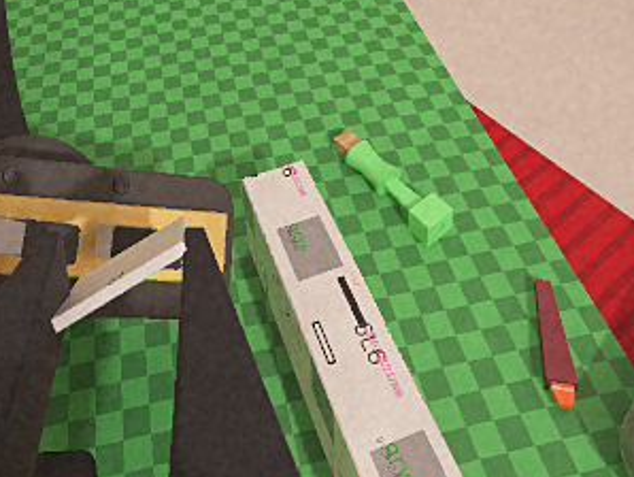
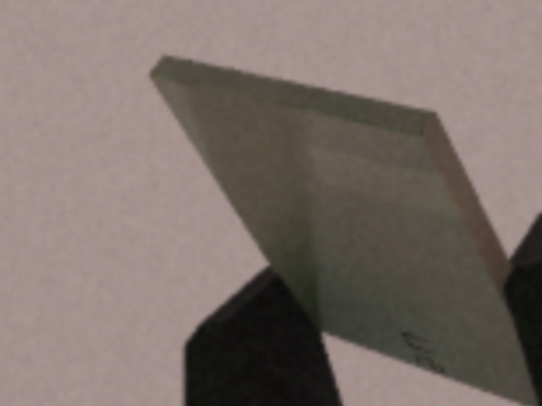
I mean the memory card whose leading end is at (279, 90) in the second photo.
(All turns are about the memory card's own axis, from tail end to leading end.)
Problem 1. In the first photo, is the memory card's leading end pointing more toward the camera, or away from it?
Away

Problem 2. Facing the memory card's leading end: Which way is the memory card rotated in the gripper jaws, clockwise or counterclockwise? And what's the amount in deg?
27° clockwise

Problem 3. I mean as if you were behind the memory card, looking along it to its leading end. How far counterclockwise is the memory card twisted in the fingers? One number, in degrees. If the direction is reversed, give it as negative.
27
